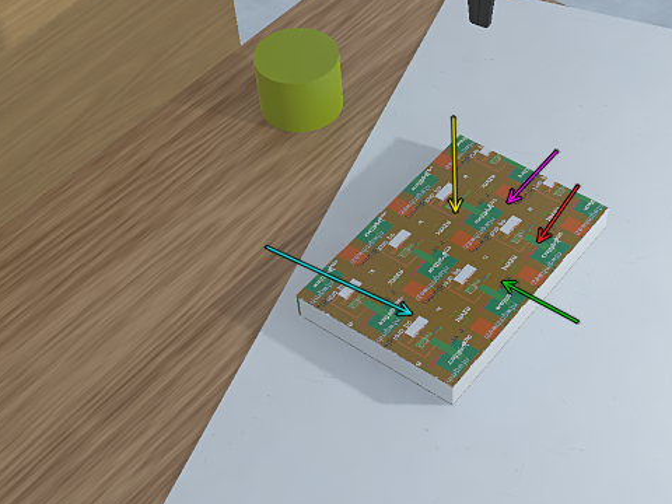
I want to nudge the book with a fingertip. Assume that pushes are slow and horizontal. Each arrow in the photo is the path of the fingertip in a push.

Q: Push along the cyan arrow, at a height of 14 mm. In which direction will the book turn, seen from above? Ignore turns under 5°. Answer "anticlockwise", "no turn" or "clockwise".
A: anticlockwise
